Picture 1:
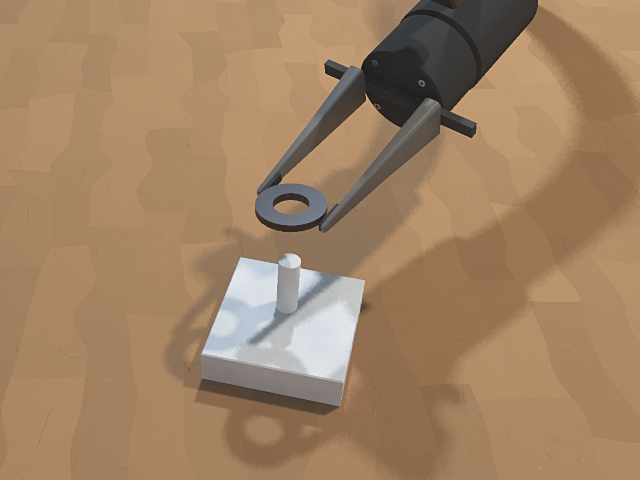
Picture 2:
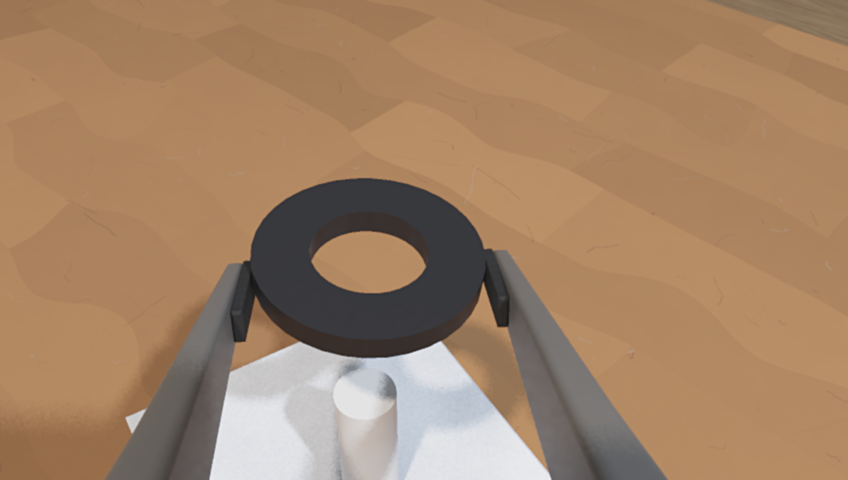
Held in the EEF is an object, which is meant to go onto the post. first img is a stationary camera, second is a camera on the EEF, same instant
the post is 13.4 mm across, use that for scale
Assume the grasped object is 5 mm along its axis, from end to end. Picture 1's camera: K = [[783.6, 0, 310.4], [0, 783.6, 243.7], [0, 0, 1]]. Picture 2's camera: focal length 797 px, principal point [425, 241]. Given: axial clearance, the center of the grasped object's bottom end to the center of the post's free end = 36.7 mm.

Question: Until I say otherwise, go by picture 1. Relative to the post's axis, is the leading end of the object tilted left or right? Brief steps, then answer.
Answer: Leading end at [291, 210]
10 mm back along its center line: [291, 196]
If it were straight, that would be at [292, 196]
The difference has a component of 1.0 px left
At about 1.79 px/mm, that's 1.0 / 1.79 = 0.6 mm
Its rear end leans asin(0.6 / 10) = 3° that way, so its leading end points right
Answer: Right
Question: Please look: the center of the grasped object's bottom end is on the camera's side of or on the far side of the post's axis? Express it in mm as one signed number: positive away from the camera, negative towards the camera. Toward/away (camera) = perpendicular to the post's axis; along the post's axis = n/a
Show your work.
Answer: Picture 1: leading end at [291, 210], post at [289, 260]
Picture 2: leading end at [368, 270], post at [365, 392]
Let g be the gap along the axis, d the offset away from picture 1's camera, and s the offset to the right in picture 1
s ≈ -1.3 mm
In picture 1 it looks 28.4 mm out along the axis: 0.74 g + 0.67 d = 28.4
In picture 2 it looks 21.5 mm out along the axis: 0.6 g - 0.65 d - 0.46 s = 21.5
Solving: g = 36.8 mm, d = 1.8 mm
Answer: 1.8
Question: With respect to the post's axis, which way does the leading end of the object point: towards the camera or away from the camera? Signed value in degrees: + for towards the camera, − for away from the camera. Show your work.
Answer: Leading end at [291, 210]
10 mm back along its center line: [291, 196]
If it were straight, that would be at [292, 196]
The difference has a component of 0.5 px away from the camera
At about 1.09 px/mm, that's 0.5 / 1.09 = 0.5 mm
Its rear end leans asin(0.5 / 10) = 3° that way, so its leading end points towards the camera
Answer: 3
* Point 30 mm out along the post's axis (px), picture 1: [292, 221]
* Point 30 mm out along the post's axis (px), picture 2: [358, 294]
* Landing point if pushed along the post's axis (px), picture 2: [374, 394]
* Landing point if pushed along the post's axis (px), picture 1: [287, 258]
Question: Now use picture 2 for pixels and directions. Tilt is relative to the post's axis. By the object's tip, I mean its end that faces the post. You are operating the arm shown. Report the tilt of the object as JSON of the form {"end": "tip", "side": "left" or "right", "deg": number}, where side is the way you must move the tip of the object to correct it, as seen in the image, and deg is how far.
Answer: {"end": "tip", "side": "right", "deg": 4}
